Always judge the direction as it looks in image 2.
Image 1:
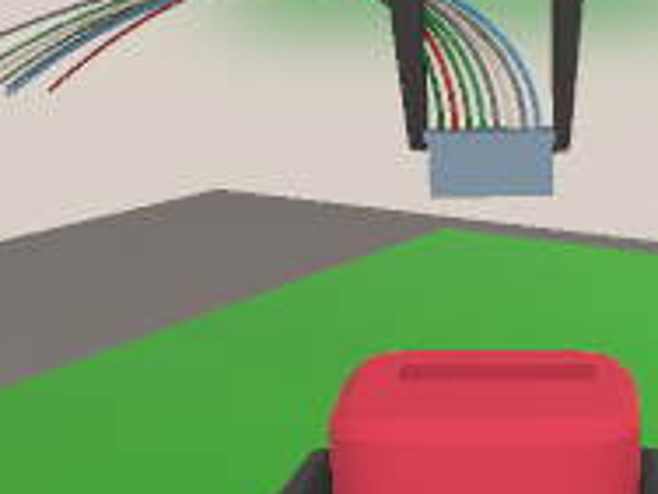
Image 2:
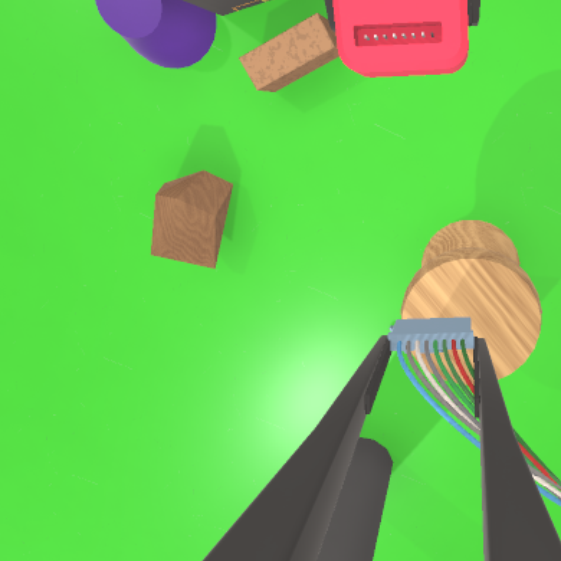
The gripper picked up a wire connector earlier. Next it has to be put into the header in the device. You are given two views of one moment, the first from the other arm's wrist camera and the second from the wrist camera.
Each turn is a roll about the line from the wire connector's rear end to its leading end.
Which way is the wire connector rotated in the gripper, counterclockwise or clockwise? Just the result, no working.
counterclockwise

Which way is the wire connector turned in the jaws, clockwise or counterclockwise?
counterclockwise
